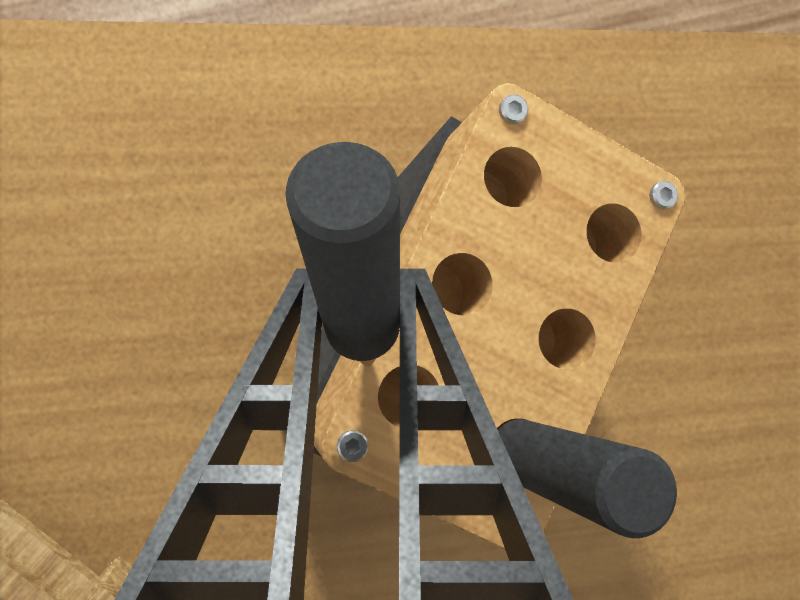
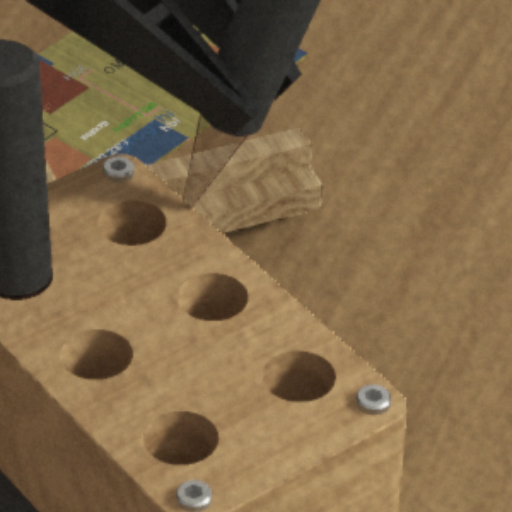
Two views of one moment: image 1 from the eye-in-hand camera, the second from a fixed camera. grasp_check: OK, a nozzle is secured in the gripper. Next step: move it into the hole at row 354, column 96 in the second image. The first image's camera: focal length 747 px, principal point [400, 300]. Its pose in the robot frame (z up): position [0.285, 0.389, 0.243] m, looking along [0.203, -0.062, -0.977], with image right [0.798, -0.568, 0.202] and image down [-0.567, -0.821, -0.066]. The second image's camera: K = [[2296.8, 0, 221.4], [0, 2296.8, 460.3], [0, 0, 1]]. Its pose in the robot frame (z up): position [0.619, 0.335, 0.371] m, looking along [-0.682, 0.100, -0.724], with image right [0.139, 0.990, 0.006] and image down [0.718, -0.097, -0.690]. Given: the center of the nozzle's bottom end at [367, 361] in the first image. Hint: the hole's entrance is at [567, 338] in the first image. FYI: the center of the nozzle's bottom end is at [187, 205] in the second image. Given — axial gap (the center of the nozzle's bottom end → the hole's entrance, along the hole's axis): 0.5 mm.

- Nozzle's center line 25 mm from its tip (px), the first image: [361, 318]
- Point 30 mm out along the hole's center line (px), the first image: [644, 336]
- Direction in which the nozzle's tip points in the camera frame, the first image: [0.00, 0.35, 0.94]
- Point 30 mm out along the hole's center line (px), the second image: [90, 218]
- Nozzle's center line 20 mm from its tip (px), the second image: [225, 120]
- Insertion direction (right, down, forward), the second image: [-0.01, 0.69, 0.72]
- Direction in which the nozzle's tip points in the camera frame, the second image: [-0.35, 0.67, 0.65]
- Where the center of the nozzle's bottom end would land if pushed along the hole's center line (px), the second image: [187, 207]
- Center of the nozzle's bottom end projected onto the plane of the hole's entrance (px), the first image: [367, 361]

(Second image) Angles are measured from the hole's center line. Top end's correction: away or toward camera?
toward

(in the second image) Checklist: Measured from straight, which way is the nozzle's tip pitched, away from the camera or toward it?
The tip is pitched 1.5° toward the camera.

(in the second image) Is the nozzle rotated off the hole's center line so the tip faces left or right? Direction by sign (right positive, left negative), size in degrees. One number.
-20.2

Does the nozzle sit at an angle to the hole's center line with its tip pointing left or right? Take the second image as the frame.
Left

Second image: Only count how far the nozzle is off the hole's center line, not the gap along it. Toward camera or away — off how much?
38 mm away from the camera.

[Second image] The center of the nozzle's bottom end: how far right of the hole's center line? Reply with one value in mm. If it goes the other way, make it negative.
+16

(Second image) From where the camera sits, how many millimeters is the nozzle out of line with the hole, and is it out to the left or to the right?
16 mm, to the right
